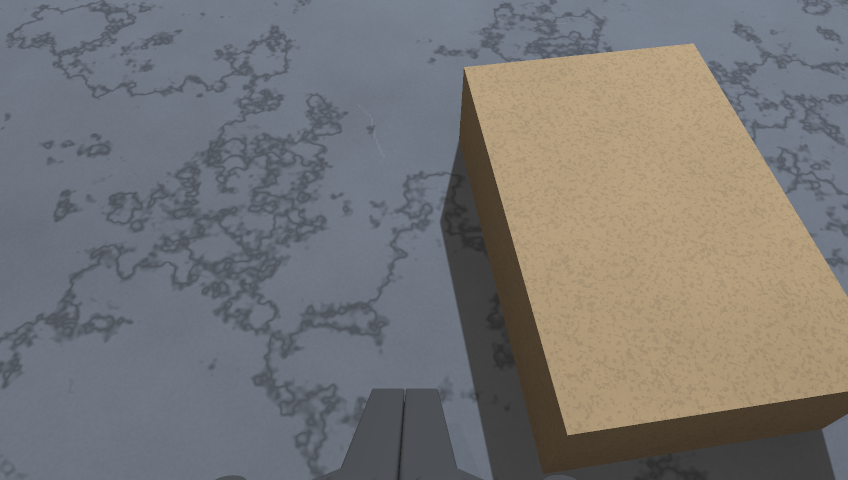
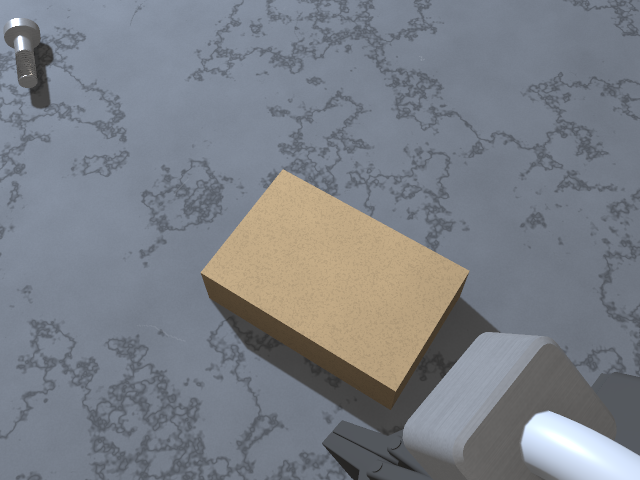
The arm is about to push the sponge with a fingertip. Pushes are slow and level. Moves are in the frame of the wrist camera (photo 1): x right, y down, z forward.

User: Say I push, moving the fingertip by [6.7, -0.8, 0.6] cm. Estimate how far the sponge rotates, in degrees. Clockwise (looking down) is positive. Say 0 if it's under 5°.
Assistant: -34

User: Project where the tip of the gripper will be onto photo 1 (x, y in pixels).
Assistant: [747, 391]

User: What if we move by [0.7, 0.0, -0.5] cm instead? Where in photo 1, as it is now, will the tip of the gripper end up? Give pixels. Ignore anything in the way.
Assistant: [445, 452]

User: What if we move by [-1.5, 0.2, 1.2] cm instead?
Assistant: [335, 434]

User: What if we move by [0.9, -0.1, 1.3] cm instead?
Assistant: [449, 418]
